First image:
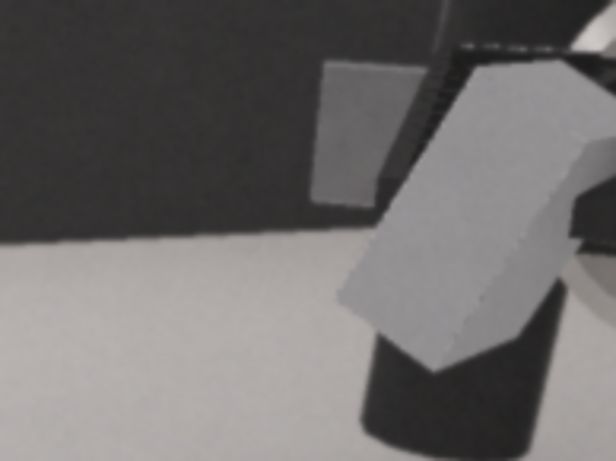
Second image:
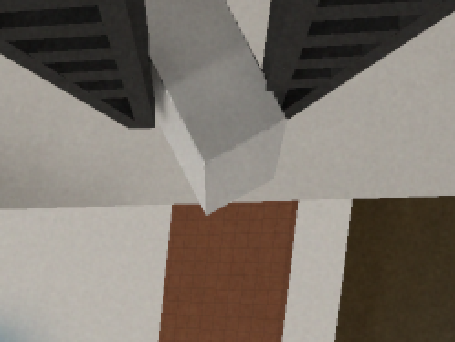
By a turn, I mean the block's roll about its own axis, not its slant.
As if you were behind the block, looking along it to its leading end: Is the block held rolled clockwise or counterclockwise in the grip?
counterclockwise

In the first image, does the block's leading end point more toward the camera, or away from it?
toward

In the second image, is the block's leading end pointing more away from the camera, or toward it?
away

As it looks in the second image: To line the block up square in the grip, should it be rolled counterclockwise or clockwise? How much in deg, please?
clockwise, 27.3°

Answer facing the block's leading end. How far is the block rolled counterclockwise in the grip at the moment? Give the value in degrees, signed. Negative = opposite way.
-27.3

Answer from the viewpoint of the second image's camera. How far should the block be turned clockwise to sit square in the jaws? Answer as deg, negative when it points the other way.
+27.3
